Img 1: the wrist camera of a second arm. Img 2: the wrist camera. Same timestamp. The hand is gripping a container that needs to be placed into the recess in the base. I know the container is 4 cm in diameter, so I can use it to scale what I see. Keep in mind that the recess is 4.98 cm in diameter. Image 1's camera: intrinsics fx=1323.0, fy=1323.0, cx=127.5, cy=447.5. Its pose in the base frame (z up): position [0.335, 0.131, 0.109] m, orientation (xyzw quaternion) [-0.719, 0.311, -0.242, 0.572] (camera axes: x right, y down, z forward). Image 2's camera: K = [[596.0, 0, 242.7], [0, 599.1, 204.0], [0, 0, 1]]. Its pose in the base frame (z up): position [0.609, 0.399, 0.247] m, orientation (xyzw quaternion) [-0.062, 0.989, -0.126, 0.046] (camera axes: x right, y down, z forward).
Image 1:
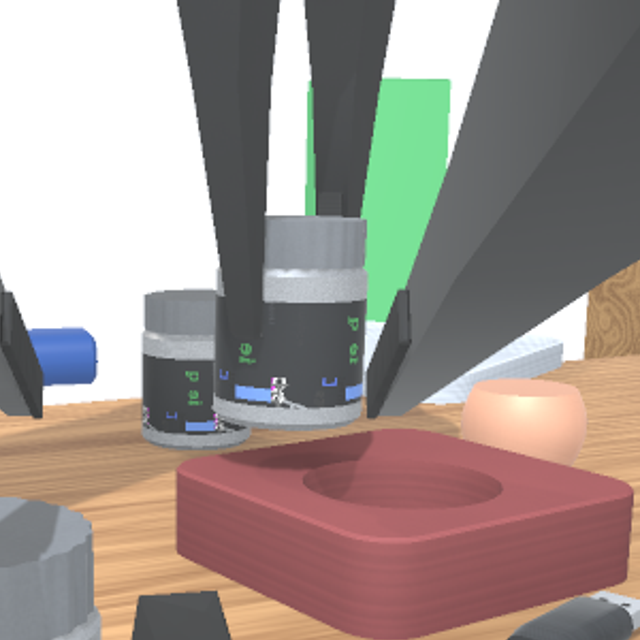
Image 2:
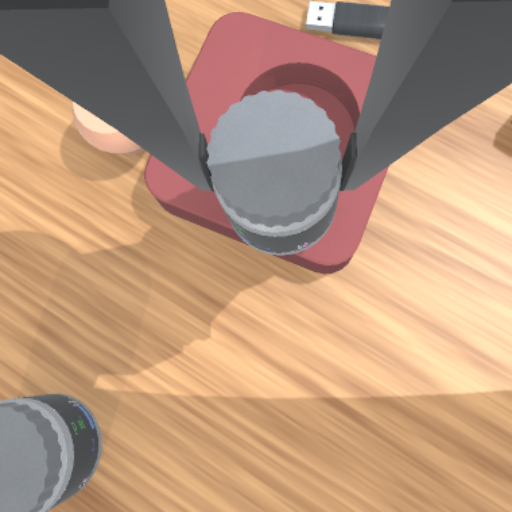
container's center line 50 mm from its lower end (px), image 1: (293, 231)
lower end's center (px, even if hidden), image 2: (281, 202)
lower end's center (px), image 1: (285, 417)
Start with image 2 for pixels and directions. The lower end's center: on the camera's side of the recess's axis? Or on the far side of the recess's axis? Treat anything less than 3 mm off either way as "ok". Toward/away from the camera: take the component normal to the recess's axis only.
camera's side
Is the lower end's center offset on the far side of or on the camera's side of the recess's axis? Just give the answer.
camera's side
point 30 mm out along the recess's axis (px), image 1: (406, 365)
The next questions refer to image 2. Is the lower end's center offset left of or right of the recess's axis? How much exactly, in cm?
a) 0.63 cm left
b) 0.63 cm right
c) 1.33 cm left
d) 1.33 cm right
a
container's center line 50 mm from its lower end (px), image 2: (273, 156)
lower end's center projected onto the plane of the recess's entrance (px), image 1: (285, 457)
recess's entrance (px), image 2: (297, 118)
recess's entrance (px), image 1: (401, 482)
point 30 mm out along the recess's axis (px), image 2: (298, 85)
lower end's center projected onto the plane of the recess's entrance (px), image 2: (281, 209)
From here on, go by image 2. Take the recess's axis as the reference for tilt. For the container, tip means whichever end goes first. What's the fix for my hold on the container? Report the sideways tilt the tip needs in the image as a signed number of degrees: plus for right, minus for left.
-2°
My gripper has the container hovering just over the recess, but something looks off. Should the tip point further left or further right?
Further left.
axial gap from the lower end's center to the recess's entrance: 1.12 cm
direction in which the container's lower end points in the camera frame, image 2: [0.10, 0.26, 0.96]
